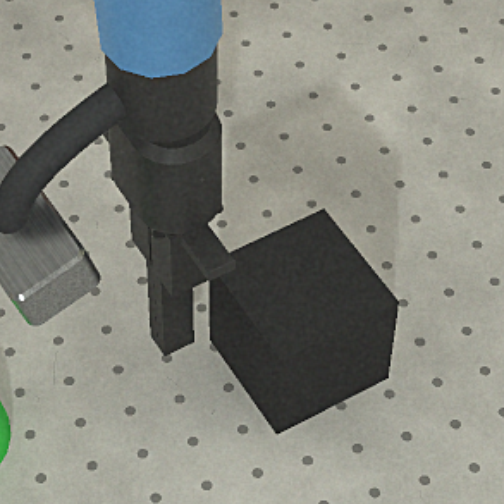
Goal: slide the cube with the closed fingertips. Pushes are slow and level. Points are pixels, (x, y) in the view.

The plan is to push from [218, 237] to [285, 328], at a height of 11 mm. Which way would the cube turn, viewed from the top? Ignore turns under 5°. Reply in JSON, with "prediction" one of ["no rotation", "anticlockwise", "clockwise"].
{"prediction": "no rotation"}
